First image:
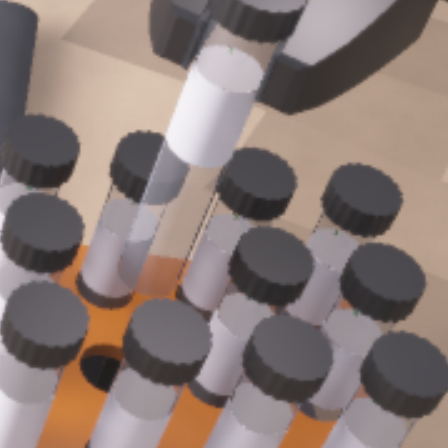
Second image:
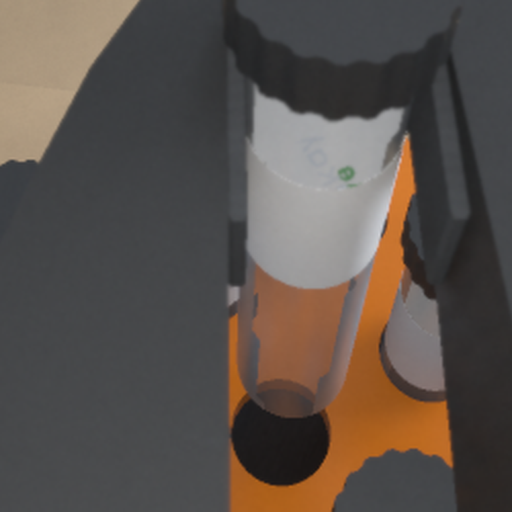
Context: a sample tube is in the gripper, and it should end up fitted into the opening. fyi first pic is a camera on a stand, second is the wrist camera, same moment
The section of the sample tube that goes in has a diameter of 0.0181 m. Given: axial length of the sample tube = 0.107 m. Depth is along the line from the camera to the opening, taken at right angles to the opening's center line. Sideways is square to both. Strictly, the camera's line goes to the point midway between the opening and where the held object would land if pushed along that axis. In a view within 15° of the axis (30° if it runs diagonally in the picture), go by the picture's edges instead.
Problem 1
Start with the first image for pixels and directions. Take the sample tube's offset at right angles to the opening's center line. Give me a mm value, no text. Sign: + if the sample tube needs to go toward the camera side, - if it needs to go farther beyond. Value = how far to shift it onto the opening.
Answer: 1.1
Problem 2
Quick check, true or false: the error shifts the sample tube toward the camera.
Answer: False
